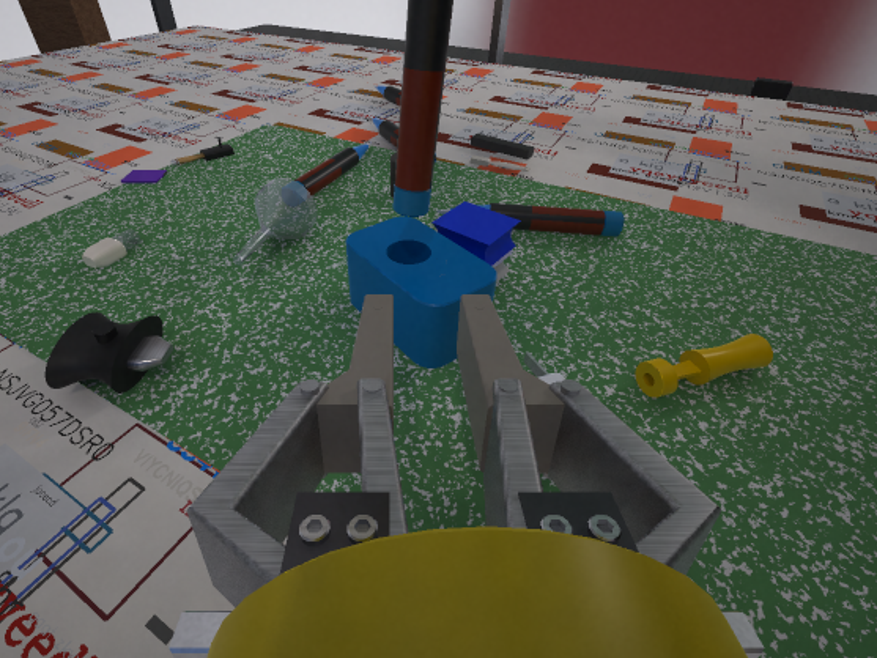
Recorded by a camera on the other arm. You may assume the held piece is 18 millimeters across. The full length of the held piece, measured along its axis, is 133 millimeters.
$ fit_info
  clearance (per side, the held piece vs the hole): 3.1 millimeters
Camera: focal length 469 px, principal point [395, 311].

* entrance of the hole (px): [408, 251]
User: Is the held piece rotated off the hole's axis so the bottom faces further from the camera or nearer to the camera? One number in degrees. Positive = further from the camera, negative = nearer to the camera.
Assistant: -6
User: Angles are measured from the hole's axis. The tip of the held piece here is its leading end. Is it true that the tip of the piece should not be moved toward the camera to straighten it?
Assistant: Yes
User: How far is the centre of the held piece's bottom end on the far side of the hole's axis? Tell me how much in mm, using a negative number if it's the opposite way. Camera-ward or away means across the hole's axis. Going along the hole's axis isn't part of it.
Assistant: -1.3
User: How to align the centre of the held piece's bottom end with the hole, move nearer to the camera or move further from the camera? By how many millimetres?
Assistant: further, 1.3 mm
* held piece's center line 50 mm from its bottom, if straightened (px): [413, 105]
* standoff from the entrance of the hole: 24.9 mm
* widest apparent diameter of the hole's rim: 45 px
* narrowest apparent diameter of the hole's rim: 24 px
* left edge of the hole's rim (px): [386, 251]
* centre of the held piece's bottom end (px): [410, 210]
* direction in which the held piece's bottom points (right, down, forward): [-0.07, 0.83, 0.55]
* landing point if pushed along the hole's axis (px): [409, 253]
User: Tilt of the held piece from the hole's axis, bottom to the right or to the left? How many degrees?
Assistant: left, 4 degrees
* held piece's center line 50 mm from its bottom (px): [420, 103]
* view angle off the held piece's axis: 69 degrees
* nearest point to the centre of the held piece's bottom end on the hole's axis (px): [409, 209]
